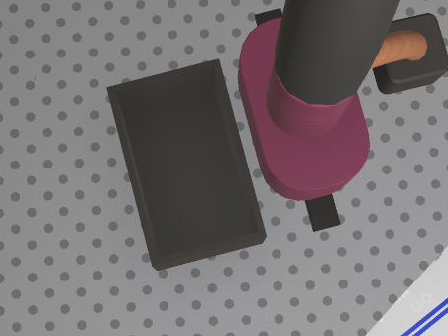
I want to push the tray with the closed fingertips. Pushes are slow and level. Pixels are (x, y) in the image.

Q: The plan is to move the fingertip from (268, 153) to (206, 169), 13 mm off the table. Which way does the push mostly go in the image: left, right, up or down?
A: left

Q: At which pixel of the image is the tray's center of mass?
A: (187, 169)

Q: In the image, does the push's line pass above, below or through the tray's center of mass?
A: Through it

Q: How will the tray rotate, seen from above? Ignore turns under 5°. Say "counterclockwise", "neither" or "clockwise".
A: neither
